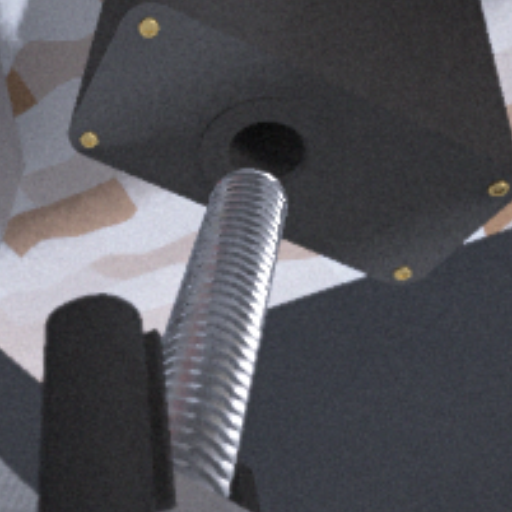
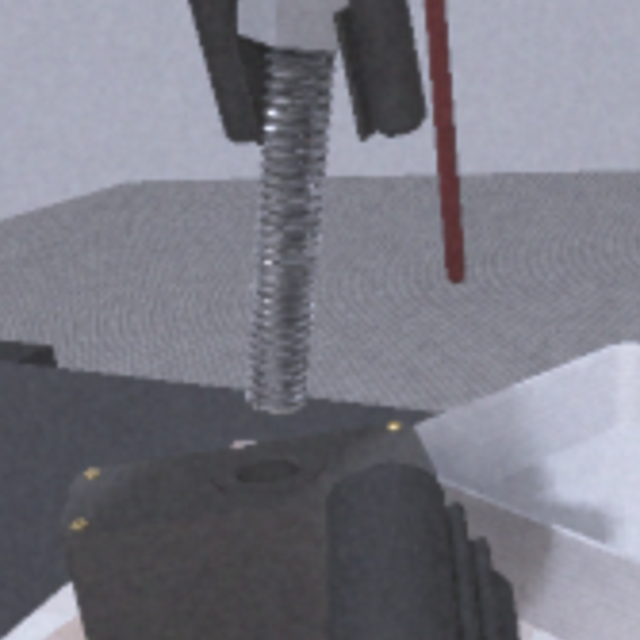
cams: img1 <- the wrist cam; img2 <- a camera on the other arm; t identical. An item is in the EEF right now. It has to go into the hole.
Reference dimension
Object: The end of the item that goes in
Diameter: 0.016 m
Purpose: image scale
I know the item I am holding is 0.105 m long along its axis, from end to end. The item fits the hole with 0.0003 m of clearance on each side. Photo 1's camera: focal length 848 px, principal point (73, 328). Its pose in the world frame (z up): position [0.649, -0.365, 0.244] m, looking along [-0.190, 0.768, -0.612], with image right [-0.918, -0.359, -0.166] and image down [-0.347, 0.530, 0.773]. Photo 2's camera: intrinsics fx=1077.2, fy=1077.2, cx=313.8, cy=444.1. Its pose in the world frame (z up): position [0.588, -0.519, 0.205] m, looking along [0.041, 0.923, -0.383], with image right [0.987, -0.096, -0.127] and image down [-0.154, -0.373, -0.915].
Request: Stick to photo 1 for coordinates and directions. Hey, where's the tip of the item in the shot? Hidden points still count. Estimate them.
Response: (249, 200)

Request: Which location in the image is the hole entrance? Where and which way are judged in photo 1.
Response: (265, 155)

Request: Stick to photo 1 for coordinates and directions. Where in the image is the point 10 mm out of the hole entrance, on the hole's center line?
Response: (264, 185)

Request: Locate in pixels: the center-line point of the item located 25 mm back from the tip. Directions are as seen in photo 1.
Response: (231, 266)

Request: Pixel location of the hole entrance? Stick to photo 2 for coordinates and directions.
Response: (268, 468)

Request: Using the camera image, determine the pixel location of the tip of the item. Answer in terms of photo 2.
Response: (275, 400)

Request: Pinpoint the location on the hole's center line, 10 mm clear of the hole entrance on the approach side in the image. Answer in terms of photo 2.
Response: (262, 433)

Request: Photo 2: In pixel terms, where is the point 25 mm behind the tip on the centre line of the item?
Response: (282, 311)

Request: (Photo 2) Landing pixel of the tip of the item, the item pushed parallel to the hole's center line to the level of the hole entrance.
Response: (285, 468)

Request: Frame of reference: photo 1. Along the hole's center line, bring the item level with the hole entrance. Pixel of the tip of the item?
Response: (252, 141)

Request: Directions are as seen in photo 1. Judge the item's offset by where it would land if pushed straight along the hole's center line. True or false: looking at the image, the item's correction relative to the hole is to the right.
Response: True

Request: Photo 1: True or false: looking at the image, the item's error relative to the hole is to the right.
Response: False

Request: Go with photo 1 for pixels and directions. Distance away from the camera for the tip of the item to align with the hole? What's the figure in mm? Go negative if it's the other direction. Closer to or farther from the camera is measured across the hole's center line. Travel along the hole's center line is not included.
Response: 4

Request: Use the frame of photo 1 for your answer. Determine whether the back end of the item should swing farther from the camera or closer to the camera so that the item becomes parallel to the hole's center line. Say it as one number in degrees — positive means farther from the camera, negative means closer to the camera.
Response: 13

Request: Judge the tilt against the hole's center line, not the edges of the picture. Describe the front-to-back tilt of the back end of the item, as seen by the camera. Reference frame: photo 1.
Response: Leaning toward the camera
